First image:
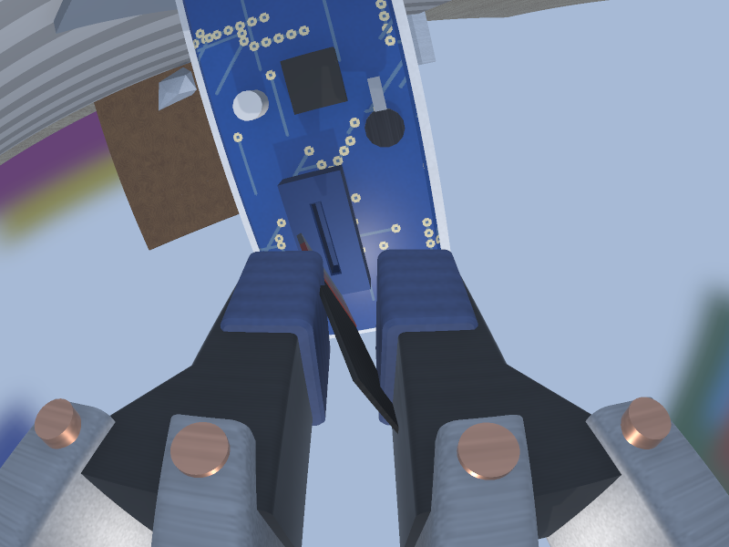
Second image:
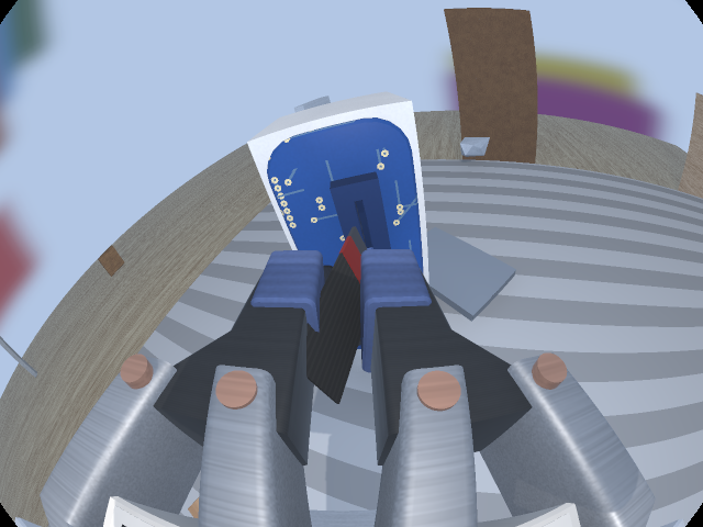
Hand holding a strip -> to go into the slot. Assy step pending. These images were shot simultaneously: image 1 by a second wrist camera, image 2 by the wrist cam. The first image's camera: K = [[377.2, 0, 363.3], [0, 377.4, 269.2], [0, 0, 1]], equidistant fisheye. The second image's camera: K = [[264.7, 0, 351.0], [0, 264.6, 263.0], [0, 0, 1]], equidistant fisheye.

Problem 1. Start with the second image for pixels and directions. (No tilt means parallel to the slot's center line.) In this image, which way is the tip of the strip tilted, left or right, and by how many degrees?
Right, 17 degrees
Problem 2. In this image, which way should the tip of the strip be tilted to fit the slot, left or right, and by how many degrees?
Left, 17 degrees
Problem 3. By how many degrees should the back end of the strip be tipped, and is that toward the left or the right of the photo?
17°, toward the right.
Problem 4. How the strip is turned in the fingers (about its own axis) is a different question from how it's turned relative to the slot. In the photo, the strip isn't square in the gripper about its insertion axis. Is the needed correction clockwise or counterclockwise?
Clockwise
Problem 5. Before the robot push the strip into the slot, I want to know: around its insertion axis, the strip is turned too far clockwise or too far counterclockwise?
Too far counterclockwise
